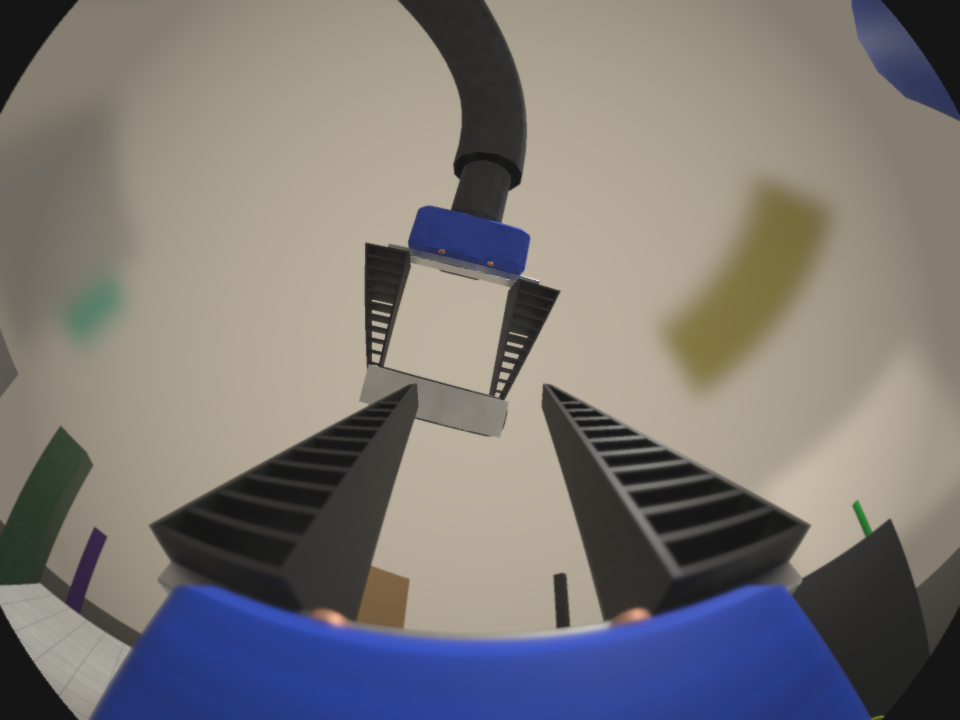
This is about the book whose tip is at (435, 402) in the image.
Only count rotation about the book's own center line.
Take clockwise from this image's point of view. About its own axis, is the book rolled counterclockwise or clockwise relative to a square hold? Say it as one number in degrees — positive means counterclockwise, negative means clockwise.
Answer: -2
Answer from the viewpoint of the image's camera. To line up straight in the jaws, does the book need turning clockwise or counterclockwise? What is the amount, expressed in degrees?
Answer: 2° counterclockwise
